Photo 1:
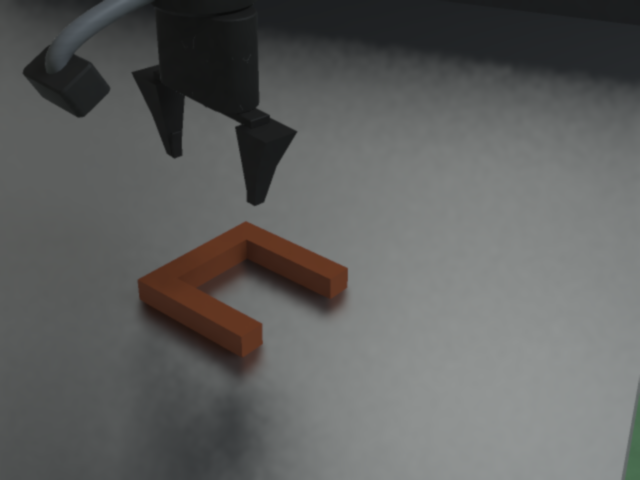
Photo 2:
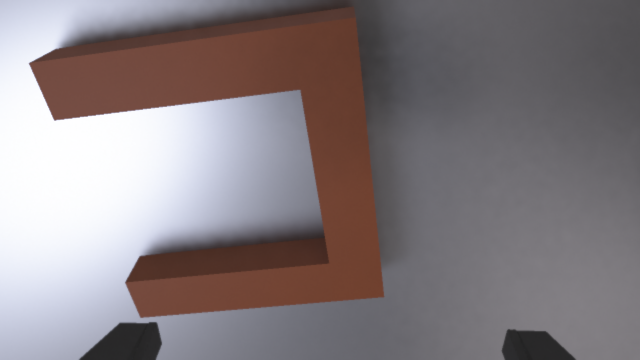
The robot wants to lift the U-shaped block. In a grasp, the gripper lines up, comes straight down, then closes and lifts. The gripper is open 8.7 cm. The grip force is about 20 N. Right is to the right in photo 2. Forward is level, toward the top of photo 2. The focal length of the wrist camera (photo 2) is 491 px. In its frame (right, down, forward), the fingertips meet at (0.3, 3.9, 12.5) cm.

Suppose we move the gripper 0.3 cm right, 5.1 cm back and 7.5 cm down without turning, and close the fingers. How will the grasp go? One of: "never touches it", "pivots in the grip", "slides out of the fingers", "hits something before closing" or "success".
hits something before closing

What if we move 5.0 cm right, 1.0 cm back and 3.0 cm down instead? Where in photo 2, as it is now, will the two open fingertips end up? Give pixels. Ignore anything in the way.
(351, 286) and (630, 291)

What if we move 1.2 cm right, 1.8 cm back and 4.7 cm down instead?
(243, 267) and (490, 271)
